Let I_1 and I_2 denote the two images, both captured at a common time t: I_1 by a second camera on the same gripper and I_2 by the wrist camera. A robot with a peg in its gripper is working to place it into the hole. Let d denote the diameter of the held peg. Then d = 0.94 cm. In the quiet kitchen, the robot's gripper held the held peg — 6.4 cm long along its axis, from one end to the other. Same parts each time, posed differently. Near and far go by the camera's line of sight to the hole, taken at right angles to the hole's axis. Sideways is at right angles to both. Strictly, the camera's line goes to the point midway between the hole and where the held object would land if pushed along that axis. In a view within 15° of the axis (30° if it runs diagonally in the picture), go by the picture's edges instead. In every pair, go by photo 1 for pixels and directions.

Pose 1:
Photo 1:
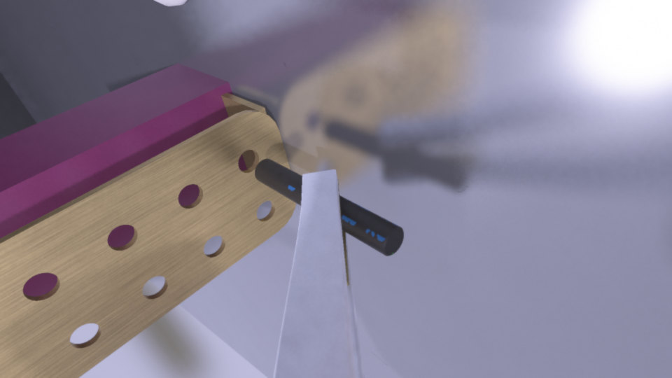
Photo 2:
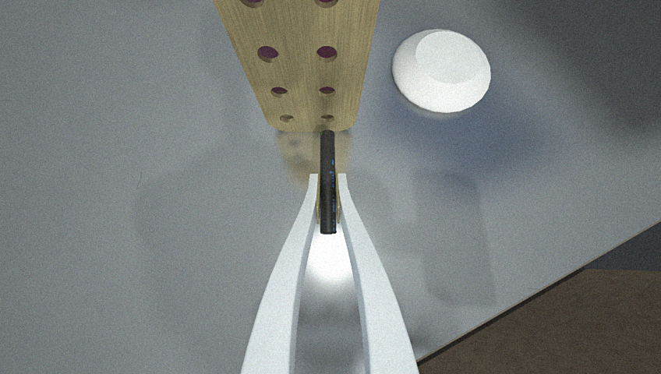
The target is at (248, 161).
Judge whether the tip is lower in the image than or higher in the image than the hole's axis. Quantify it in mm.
0 mm

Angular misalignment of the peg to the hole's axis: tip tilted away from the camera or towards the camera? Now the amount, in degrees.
0°

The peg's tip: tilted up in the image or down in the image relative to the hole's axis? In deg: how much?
0°

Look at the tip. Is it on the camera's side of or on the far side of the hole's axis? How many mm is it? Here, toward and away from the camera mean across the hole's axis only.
0 mm

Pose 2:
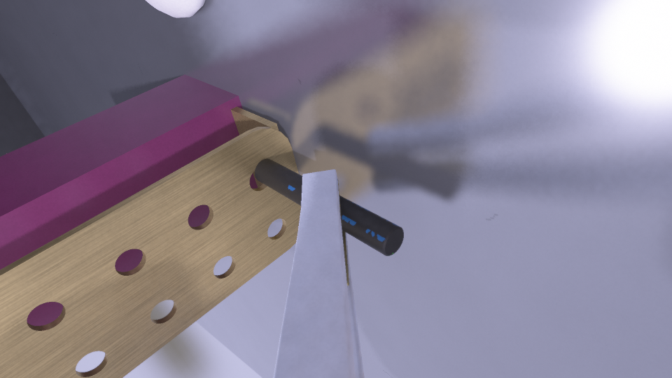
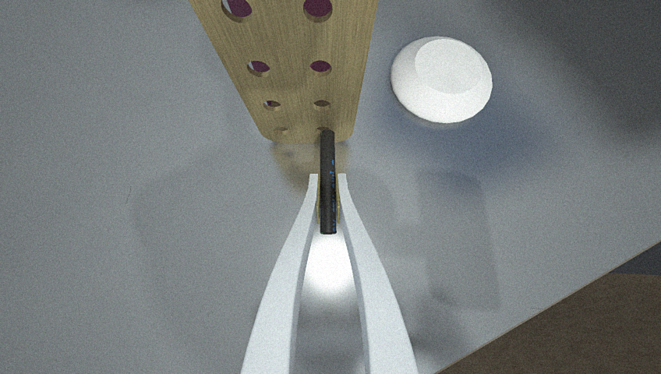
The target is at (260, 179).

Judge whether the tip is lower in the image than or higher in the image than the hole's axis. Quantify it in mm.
Higher, 4 mm

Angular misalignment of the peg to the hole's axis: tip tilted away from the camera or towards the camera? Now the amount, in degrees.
0°

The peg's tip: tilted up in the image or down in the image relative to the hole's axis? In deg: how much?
0°

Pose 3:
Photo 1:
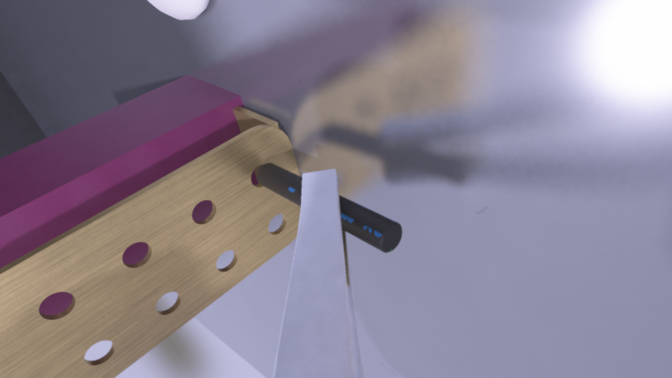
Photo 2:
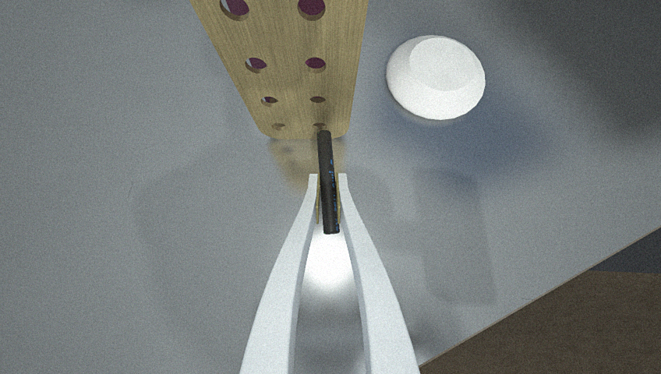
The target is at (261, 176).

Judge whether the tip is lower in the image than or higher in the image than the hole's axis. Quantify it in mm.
Higher, 2 mm

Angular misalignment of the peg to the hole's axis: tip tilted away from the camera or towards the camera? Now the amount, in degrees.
Away, 4°

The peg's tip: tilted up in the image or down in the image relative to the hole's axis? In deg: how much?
Down, 1°

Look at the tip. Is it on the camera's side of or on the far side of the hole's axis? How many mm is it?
Camera's side, 2 mm

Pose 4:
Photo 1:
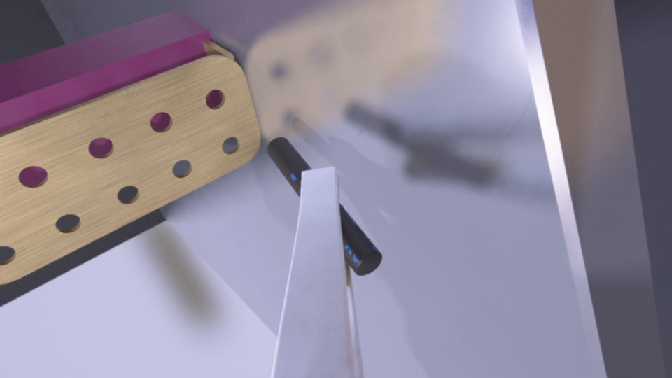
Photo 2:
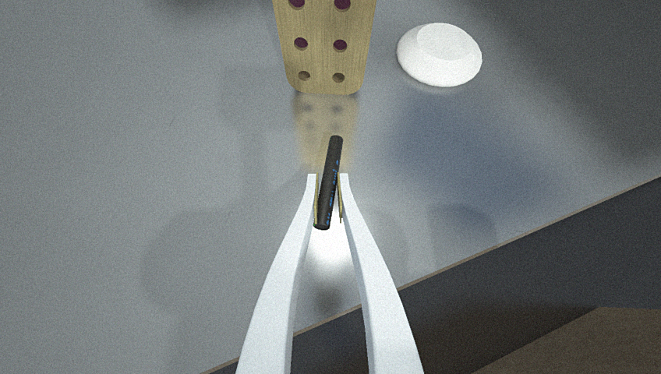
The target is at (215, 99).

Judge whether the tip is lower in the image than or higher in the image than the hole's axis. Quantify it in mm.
Higher, 1 mm

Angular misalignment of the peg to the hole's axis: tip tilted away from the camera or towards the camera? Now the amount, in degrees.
0°

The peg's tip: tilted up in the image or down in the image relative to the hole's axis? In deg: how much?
Up, 9°

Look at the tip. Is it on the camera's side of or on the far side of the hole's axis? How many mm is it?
Camera's side, 1 mm

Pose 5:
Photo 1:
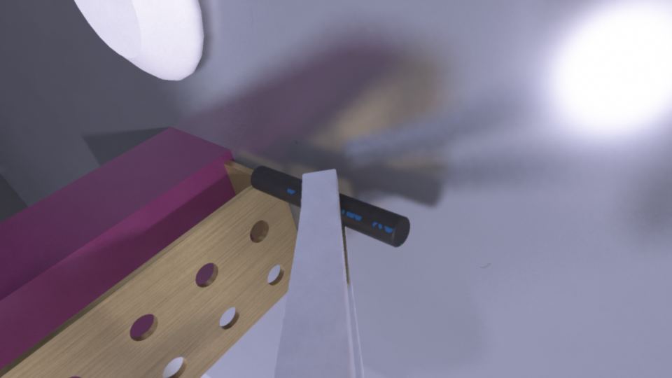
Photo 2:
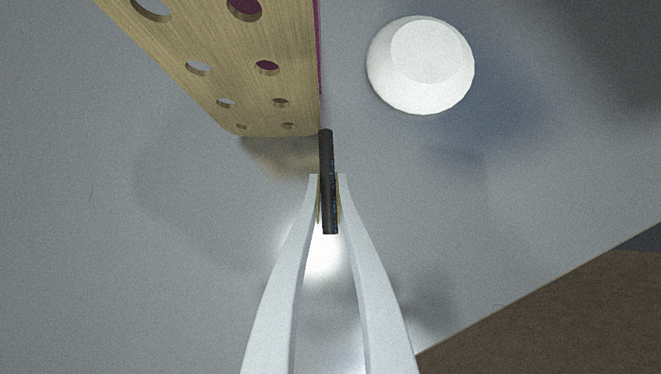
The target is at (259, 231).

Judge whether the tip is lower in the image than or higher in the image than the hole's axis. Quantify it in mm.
Higher, 19 mm

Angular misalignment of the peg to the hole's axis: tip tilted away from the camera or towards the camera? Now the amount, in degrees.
Away, 2°

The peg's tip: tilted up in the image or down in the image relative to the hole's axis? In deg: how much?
Down, 1°

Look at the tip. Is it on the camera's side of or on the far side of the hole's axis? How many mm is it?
Camera's side, 13 mm
